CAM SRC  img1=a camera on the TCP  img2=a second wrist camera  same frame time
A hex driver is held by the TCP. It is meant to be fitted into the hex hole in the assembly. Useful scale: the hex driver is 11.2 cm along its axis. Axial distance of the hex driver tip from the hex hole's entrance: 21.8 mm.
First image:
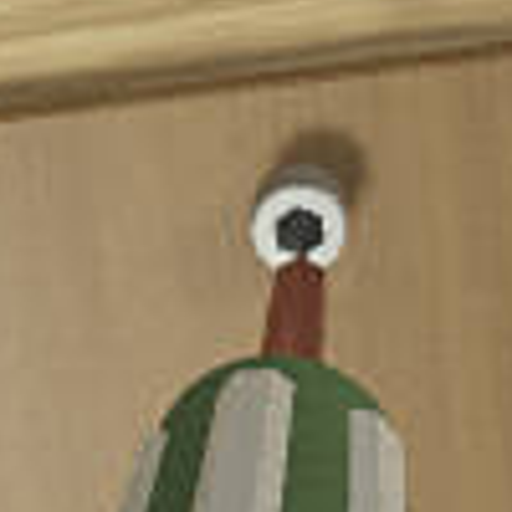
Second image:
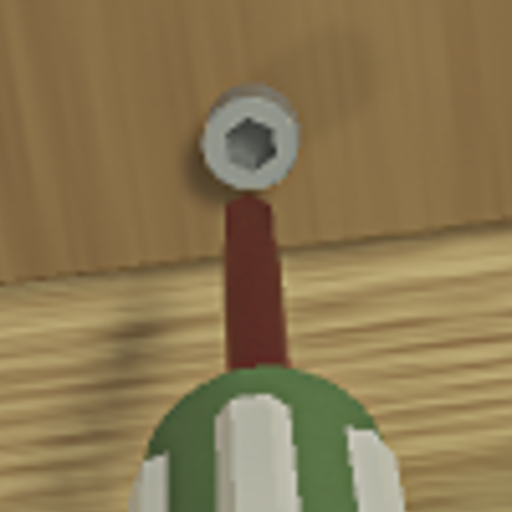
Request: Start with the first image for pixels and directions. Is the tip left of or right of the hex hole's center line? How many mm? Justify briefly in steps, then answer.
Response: Tip at (300, 280), hex hole at (299, 231)
Gap along the axis ≈ 21.8 mm
Pushed straight in, it lands at (296, 210)
Its miss has a component of 1.6 px left
Scale that way ≈ 8.91 px/mm
Offset = 1.6 / 8.91 = 0.2 mm
So: left, 0.2 mm

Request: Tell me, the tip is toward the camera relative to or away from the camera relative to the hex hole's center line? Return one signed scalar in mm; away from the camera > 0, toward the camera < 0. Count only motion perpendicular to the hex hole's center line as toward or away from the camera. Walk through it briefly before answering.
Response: The first image: tip at (300, 280), hex hole at (299, 231)
The second image: tip at (248, 217), hex hole at (250, 145)
Let g be the gap along the axis, d the offset away from the first image's camera, and s the offset to the right in the first image
s ≈ -0.2 mm
In the first image it looks 5.0 mm out along the axis: 0.34 g + 0.94 d = 5.0
In the second image it looks 7.5 mm out along the axis: 0.23 g - 0.96 d + 0.18 s = 7.5
Solving: g = 21.9 mm, d = -2.6 mm
So: -2.6

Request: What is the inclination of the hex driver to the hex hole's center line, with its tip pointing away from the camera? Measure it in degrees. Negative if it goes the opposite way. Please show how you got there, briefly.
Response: Tip at (300, 280)
50 mm back along its center line: (280, 445)
If it were straight, that would be at (313, 503)
The difference has a component of 57.5 px toward the camera
At about 11.36 px/mm, that's 57.5 / 11.36 = 5.1 mm
Its back end leans asin(5.1 / 50) = 6° that way, so its tip points away from the camera
So: 6
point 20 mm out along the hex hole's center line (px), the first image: (303, 296)
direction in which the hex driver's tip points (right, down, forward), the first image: [0.05, -0.23, 0.97]
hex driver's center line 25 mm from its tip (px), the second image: (254, 314)
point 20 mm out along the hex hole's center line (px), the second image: (245, 189)
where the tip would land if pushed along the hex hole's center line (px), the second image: (253, 166)

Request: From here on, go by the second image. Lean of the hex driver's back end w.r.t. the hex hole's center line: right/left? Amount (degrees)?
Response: right, 3°
